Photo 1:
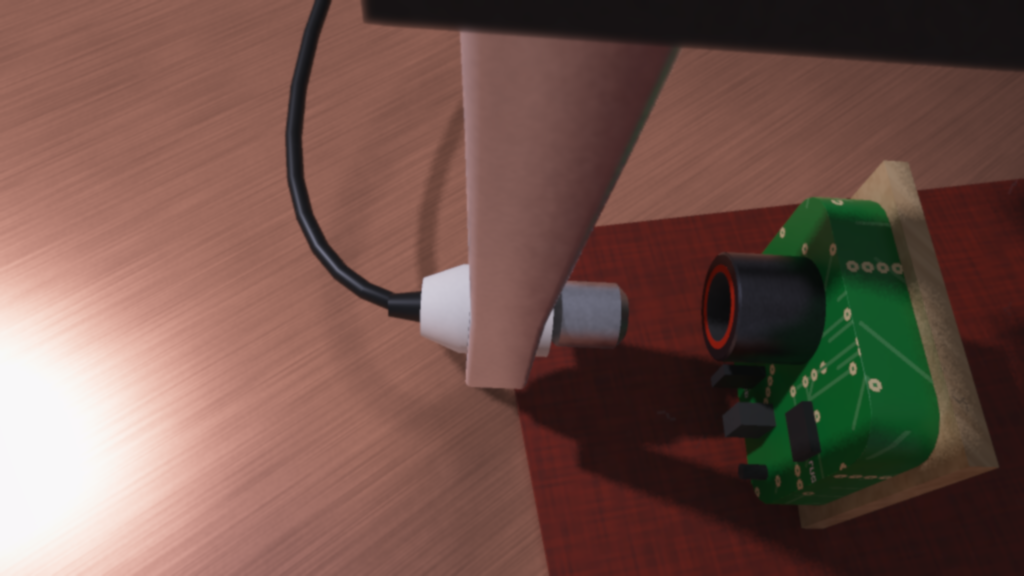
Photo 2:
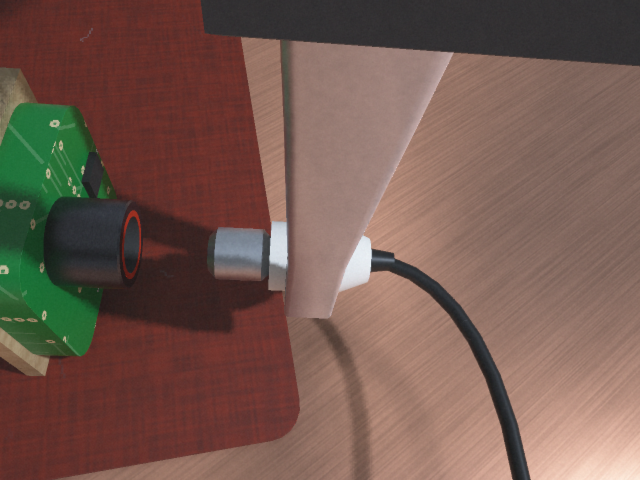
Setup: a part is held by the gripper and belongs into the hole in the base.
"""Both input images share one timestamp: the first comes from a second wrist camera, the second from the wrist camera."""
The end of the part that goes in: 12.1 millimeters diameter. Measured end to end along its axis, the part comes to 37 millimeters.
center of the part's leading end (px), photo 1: (623, 316)
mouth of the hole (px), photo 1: (718, 306)
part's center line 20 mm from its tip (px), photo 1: (515, 311)
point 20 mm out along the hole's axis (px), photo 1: (609, 301)
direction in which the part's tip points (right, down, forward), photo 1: [1.00, 0.05, 0.06]
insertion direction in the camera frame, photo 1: [1.00, 0.05, 0.06]
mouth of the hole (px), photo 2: (132, 244)
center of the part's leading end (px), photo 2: (209, 252)
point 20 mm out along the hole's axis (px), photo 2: (222, 249)
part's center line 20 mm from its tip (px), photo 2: (296, 256)
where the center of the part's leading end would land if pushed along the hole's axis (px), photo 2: (136, 249)
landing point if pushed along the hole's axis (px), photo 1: (712, 320)
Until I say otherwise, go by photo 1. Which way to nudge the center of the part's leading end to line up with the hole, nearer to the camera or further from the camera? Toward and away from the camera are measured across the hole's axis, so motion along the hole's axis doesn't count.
nearer
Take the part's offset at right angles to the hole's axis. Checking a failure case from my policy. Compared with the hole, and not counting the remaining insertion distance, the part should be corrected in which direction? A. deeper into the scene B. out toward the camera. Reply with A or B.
B
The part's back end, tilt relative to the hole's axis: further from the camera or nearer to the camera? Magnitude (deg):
0 degrees
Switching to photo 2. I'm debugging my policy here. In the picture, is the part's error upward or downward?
Downward
